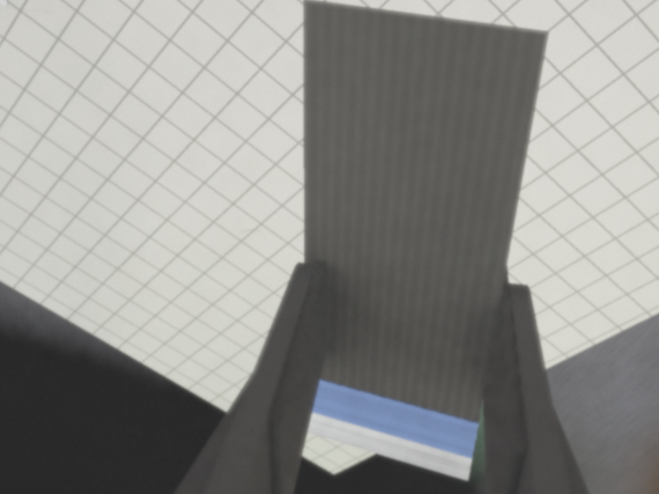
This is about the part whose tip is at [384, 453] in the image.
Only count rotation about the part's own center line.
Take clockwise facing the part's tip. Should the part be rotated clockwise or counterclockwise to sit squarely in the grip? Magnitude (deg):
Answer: 13° clockwise
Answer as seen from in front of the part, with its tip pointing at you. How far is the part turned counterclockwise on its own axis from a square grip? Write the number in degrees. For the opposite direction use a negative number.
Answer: +13
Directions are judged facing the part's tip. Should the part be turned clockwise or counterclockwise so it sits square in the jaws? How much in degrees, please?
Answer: 13° clockwise
